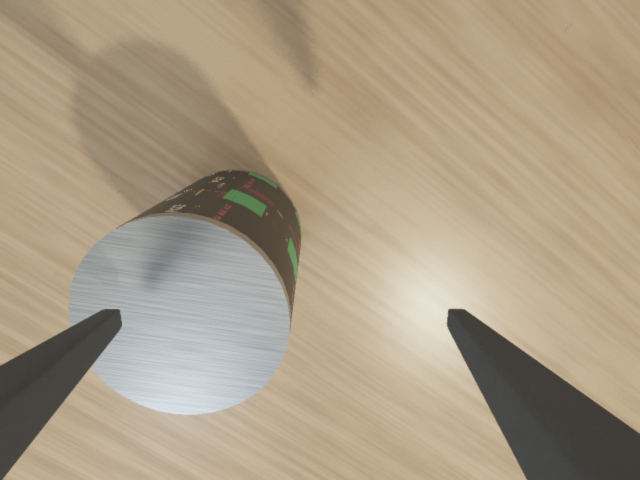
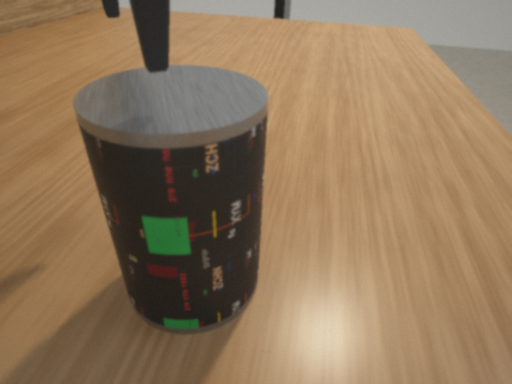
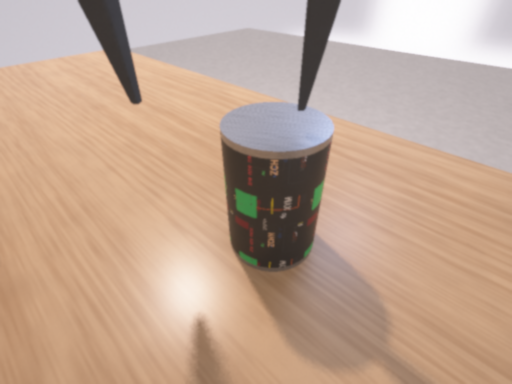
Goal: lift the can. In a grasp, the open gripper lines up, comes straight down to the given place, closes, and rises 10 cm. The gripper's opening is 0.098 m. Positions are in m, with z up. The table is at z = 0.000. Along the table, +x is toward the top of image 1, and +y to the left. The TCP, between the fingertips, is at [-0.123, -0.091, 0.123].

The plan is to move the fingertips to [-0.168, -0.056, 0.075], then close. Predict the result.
It slips out as the fingers close.
